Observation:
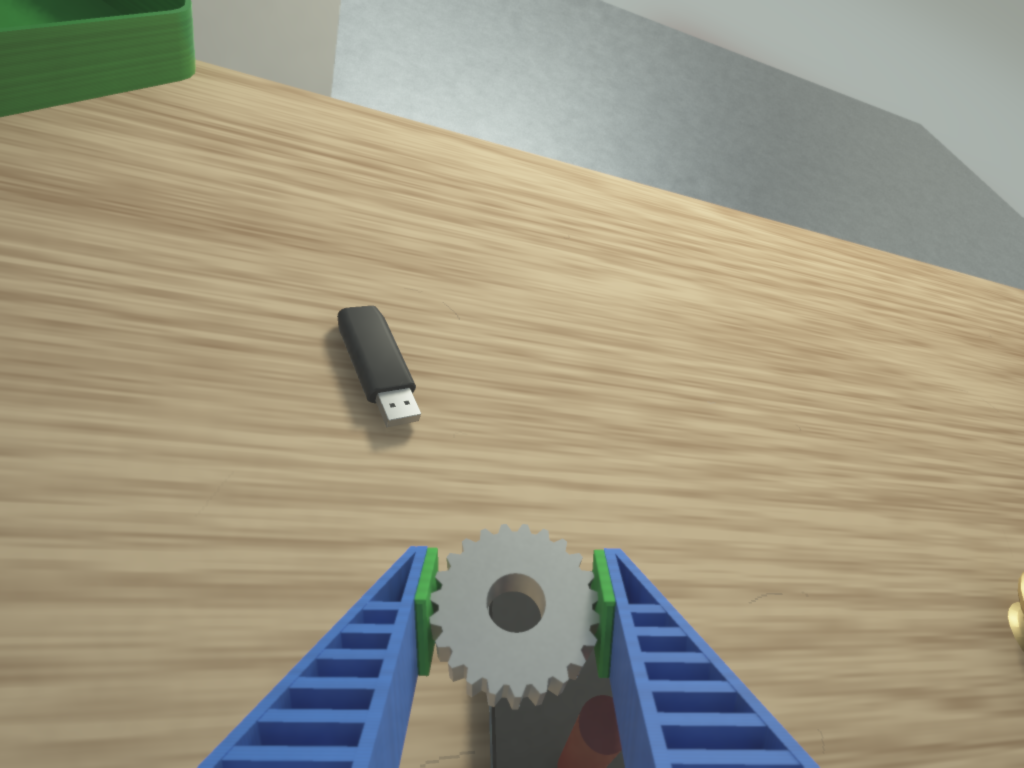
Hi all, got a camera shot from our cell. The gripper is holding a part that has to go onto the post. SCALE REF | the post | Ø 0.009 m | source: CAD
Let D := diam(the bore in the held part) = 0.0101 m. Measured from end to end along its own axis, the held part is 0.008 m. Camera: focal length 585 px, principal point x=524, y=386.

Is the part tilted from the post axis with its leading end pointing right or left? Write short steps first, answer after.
Leading end at x=513, y=618
10 mm back along its center line: x=516, y=598
If it were straight, that would be at x=514, y=598
The difference has a component of 2.5 px right
At about 6.02 px/mm, that's 2.5 / 6.02 = 0.4 mm
Its tail end leans asin(0.4 / 10) = 2° that way, so its leading end points left
So: Left

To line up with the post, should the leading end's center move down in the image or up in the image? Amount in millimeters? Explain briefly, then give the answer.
Leading end at x=513, y=618, post at x=604, y=724
Gap along the axis ≈ 6.6 mm
Pushed straight on, it lands at x=513, y=631
Its miss has a component of 92.3 px up in the image
Scale that way ≈ 6.03 px/mm
Offset = 92.3 / 6.03 = 15.3 mm
So: Down, 15.3 mm
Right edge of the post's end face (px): x=631, y=724
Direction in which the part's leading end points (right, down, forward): [-0.07, 0.65, 0.76]
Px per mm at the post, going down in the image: 6.6
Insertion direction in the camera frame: [-0.03, 0.65, 0.76]
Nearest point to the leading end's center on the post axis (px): x=610, y=715
